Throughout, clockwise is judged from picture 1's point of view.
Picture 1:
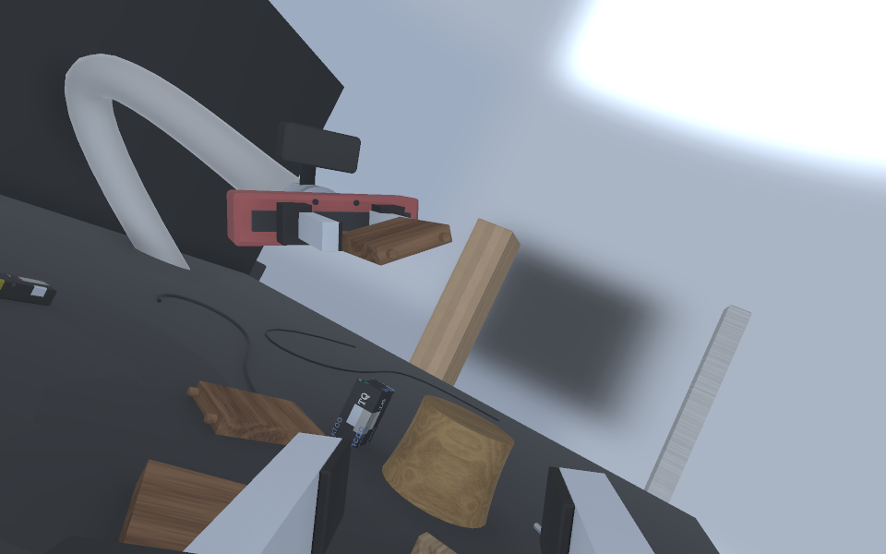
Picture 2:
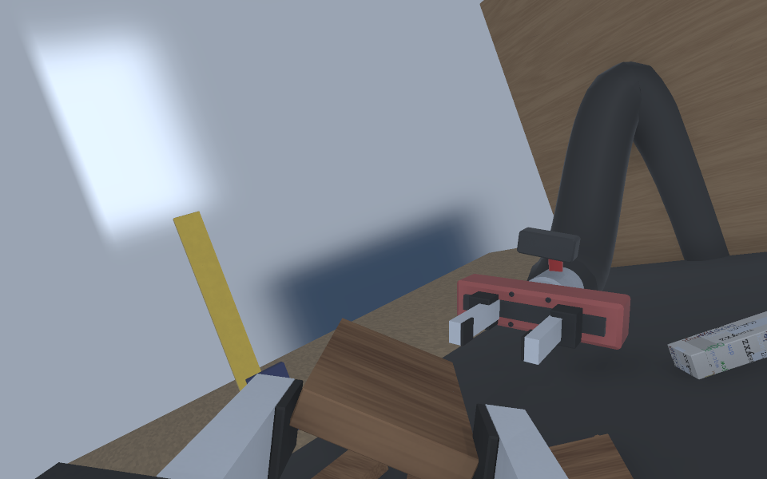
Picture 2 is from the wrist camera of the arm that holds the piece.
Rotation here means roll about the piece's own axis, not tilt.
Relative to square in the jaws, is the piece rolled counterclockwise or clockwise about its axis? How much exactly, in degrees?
15 degrees counterclockwise
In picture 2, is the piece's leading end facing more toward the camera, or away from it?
away
